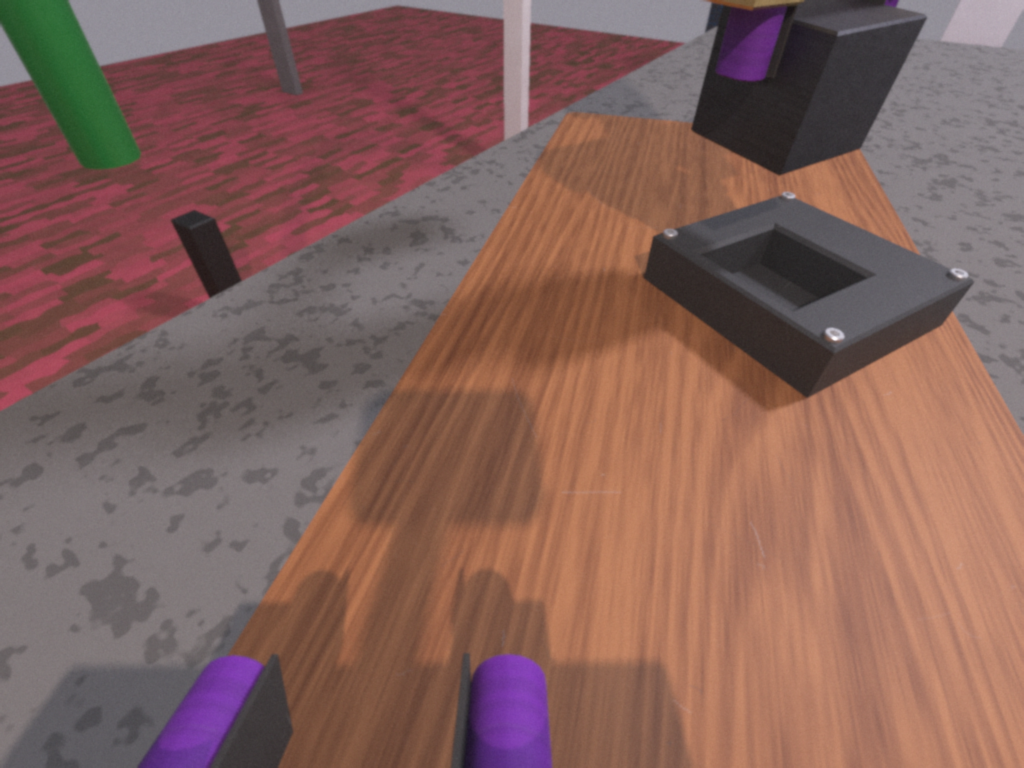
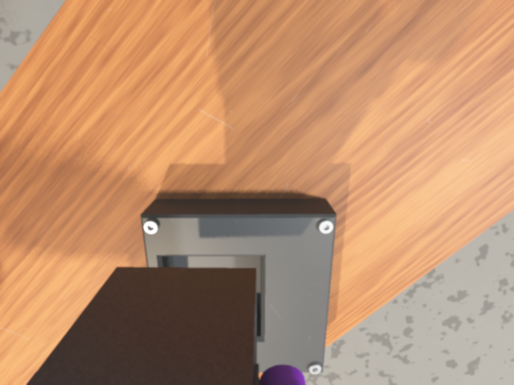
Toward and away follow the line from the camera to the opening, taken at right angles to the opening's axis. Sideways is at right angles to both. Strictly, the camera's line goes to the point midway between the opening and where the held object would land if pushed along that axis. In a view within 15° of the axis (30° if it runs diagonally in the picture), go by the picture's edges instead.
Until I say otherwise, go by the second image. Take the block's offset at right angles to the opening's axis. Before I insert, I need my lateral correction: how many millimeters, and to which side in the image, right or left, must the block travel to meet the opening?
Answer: 7.0 mm, right

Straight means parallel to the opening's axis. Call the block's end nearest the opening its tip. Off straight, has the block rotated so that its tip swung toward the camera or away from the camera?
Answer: Toward the camera

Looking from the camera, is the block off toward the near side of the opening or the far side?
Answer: Near side

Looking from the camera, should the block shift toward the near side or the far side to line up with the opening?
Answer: Far side

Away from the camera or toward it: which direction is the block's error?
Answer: Toward the camera.
